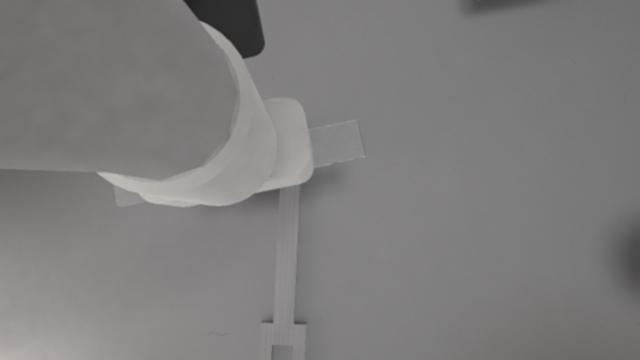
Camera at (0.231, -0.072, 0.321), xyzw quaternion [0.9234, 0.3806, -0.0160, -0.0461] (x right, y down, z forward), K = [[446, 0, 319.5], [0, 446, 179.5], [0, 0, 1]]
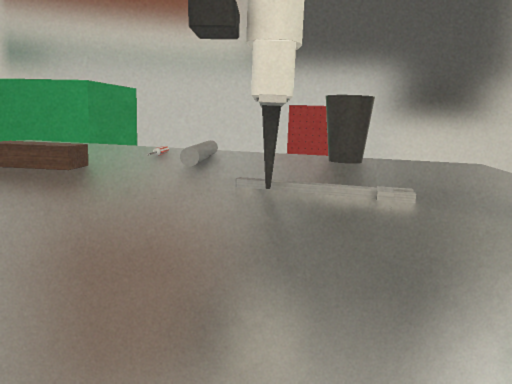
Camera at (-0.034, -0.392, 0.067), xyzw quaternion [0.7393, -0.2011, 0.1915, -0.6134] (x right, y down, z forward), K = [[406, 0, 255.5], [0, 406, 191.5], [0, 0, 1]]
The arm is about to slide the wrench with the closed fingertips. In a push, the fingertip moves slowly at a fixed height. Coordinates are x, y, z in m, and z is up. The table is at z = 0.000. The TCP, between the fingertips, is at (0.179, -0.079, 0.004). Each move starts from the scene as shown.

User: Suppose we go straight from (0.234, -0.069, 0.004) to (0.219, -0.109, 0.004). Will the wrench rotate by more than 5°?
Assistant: Yes

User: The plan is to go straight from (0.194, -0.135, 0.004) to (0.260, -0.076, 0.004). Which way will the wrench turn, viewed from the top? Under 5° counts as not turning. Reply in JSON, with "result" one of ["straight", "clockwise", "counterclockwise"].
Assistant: {"result": "clockwise"}

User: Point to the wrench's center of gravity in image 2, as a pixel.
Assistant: (328, 189)

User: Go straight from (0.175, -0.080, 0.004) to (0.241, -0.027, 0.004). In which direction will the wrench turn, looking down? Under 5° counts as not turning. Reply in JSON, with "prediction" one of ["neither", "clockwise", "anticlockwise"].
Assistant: {"prediction": "clockwise"}

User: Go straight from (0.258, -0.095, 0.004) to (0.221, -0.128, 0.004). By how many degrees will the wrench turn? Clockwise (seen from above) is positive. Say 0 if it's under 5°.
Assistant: 23

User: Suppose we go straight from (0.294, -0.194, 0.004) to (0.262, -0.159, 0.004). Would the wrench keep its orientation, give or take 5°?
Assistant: Yes.
